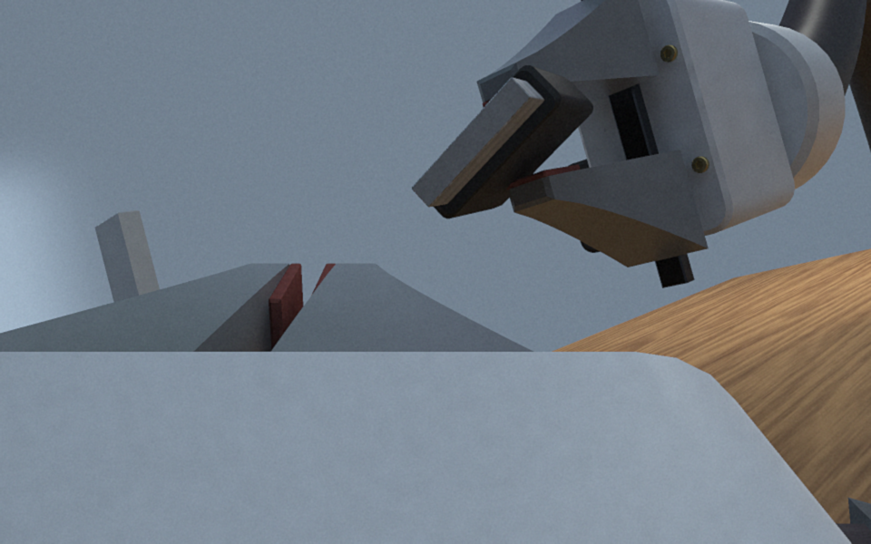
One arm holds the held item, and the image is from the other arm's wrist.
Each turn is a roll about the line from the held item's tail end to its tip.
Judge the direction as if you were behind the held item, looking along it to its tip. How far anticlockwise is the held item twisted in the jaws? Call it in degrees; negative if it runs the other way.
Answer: -28

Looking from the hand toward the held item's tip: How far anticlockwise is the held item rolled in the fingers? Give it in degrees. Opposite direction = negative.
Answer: -28

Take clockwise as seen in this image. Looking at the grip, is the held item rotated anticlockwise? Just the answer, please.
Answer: yes

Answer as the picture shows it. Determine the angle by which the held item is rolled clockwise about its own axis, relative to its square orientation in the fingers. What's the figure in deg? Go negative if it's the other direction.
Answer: -28
